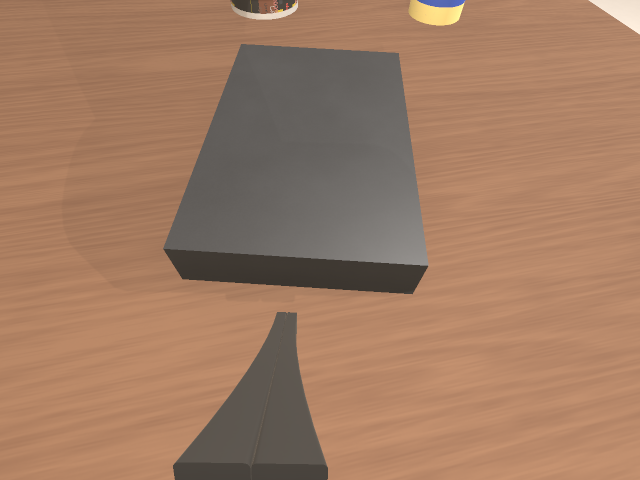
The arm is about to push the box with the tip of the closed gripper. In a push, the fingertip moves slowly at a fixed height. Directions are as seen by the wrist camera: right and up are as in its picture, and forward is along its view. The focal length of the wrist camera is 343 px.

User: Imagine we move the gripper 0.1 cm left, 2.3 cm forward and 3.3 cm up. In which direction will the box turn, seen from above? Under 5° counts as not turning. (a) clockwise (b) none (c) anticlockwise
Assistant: b

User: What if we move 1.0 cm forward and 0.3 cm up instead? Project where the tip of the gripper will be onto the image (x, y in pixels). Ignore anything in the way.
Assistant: (288, 307)

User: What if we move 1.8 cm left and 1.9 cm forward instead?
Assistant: (250, 310)

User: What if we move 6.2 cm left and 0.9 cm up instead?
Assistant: (127, 297)
